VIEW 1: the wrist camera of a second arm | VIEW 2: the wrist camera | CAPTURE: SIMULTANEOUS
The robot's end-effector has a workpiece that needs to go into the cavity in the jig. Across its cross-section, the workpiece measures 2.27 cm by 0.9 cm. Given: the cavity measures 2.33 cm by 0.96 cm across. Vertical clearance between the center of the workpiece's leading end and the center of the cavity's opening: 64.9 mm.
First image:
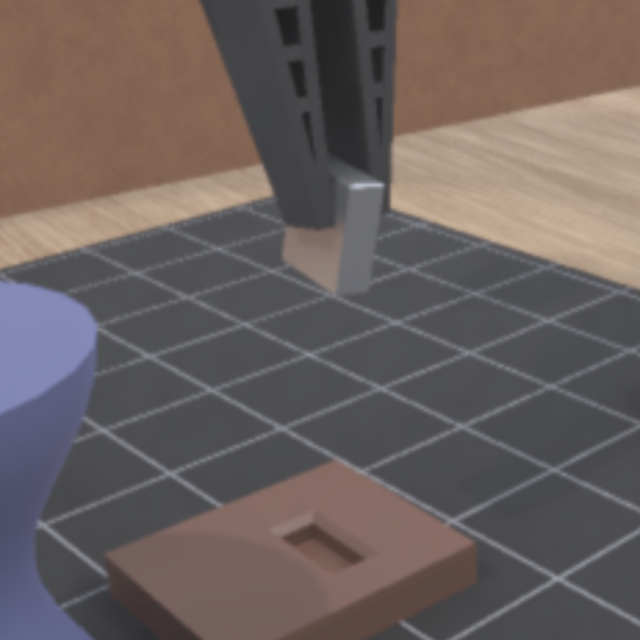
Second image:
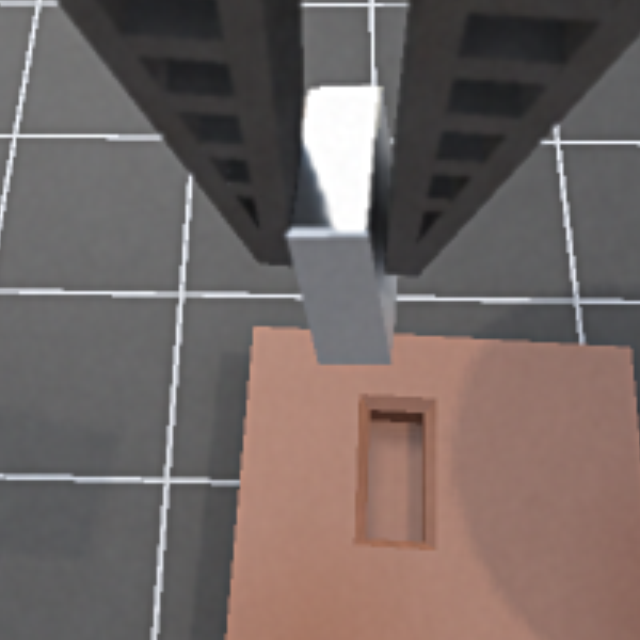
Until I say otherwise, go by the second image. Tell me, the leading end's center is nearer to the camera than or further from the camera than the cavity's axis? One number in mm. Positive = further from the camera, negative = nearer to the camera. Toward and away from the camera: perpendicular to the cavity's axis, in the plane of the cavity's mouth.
-4

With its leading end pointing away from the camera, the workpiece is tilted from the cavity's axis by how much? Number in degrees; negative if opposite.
-6

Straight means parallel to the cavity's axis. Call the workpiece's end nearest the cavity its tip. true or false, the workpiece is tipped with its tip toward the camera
true

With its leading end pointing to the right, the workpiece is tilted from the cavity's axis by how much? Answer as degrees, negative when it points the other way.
10

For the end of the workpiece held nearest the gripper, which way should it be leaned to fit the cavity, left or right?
right

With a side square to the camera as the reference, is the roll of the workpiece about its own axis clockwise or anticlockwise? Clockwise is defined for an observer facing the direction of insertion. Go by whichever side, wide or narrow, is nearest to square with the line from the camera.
clockwise

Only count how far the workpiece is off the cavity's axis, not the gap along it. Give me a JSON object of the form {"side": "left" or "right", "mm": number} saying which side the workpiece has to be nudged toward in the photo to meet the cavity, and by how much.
{"side": "right", "mm": 8}
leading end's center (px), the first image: (324, 276)
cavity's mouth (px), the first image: (322, 541)
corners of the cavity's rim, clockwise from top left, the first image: (279, 529), (312, 515), (367, 552), (334, 568)
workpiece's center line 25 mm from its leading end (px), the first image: (338, 172)
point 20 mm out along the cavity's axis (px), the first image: (316, 468)
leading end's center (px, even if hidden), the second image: (362, 292)
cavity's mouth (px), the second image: (396, 469)
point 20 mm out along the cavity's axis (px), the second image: (404, 420)
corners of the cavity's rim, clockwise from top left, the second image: (370, 404), (425, 408), (425, 538), (366, 534)
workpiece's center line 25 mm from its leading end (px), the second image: (336, 160)
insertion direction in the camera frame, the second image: [0.03, 0.57, 0.82]
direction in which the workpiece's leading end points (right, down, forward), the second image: [0.17, 0.66, 0.73]
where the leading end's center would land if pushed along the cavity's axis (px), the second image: (346, 485)
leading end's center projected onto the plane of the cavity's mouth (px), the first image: (343, 523)

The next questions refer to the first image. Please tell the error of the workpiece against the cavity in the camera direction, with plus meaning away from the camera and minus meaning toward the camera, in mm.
+7 mm

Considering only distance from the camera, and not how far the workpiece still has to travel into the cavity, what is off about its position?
It is too far from the camera
